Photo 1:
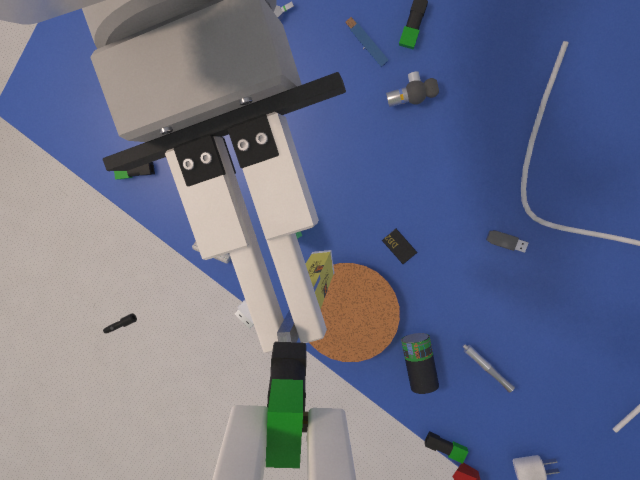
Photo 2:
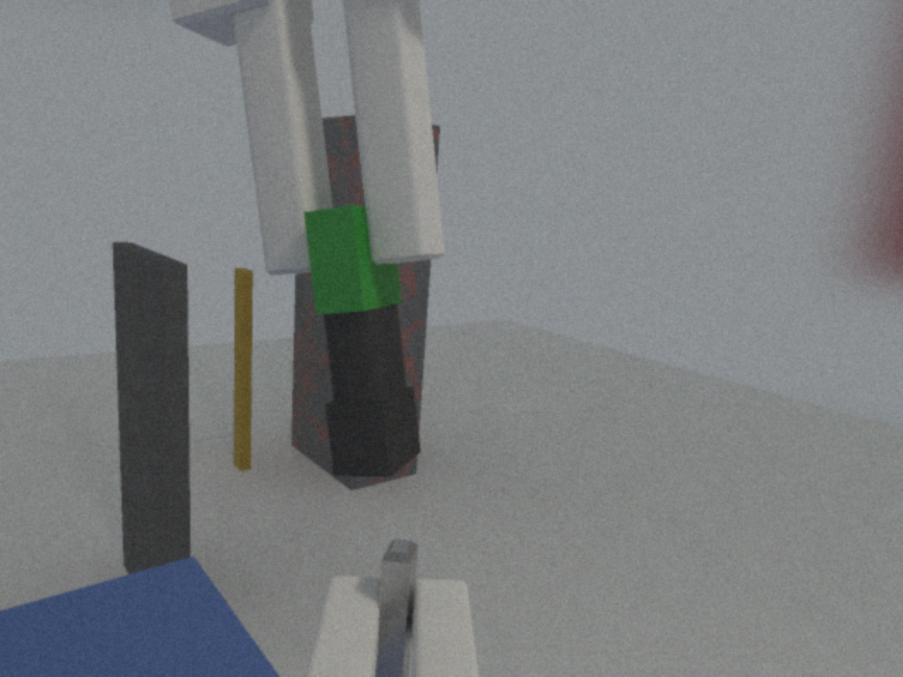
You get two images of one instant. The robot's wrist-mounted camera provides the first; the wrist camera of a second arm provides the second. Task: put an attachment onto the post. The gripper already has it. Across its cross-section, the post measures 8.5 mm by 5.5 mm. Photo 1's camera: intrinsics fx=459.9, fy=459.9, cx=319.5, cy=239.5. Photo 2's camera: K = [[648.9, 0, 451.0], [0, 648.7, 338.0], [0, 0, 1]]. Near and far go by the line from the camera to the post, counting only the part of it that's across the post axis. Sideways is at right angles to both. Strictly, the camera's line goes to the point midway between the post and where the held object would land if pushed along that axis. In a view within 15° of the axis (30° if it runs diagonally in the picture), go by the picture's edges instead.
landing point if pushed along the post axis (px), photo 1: [296, 342]
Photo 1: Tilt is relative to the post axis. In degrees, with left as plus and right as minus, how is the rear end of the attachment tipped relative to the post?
-8°
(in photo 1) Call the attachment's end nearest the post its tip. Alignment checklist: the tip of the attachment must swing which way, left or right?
right
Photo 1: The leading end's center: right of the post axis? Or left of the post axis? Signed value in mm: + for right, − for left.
4.6
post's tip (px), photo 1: [284, 343]
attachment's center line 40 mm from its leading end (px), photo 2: [355, 255]
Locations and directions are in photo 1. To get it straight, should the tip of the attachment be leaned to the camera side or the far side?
Lean it 5° to the camera side.
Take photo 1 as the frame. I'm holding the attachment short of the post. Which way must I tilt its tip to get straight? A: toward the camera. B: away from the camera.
A
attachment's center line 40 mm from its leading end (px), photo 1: [285, 422]
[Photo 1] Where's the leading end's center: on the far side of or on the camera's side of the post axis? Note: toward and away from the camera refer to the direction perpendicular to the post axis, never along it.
camera's side
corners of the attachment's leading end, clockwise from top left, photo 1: [273, 341], [306, 342], [304, 380], [271, 378]
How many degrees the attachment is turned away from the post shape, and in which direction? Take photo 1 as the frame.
11° clockwise
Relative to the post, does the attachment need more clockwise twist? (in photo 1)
No.
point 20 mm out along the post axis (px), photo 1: [272, 366]
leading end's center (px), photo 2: [379, 463]
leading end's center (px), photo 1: [289, 360]
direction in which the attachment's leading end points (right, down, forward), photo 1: [-0.04, -0.19, 0.98]
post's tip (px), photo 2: [400, 545]
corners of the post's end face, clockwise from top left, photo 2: [396, 538], [410, 540], [405, 553], [390, 551]
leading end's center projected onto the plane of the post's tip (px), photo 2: [374, 542]
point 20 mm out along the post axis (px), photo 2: [407, 446]
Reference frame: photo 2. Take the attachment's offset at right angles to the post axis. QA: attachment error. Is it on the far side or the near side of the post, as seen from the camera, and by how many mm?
Far side, 1.1 mm
